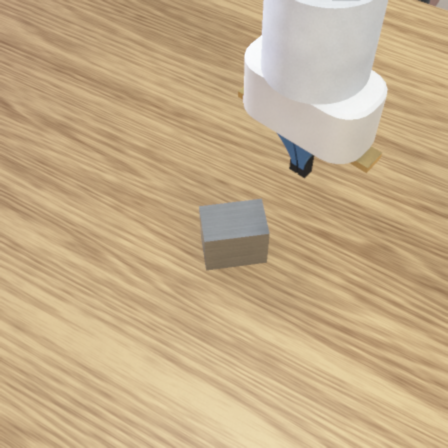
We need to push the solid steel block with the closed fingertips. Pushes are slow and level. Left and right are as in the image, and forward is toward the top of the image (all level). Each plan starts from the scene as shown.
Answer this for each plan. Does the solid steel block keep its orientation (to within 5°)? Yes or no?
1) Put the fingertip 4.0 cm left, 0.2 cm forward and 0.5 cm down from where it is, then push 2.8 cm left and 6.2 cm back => No
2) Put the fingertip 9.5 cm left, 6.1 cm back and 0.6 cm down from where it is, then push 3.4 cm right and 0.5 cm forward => Yes
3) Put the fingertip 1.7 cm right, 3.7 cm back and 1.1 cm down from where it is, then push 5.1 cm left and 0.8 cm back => No
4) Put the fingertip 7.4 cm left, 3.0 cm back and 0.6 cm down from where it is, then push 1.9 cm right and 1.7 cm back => No
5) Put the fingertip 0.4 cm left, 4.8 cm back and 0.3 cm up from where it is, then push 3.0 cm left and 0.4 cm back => Yes
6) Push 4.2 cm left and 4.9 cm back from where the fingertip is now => No
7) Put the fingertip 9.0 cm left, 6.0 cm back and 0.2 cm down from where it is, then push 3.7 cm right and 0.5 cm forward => Yes
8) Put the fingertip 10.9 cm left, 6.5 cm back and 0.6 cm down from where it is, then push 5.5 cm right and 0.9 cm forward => Yes
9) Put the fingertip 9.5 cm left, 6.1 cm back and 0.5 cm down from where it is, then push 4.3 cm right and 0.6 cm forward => Yes
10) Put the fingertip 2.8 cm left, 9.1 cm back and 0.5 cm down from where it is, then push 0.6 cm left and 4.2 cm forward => No
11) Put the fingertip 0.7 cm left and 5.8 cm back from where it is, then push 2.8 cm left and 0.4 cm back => No
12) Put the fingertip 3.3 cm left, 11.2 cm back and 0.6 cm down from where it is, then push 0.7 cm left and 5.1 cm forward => No
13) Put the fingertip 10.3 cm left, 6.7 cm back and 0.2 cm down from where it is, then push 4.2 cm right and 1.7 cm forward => No
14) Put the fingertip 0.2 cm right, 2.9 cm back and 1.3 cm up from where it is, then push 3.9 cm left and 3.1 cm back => No
